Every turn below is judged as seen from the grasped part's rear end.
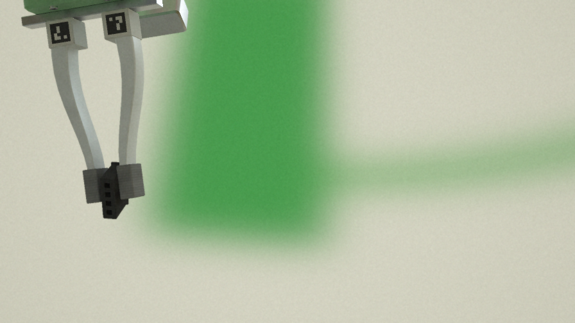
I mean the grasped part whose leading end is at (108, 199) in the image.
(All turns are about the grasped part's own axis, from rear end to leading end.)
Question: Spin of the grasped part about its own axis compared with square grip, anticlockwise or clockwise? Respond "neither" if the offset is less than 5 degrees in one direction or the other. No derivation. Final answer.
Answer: Anticlockwise

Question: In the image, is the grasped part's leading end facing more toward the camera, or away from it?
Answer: Toward
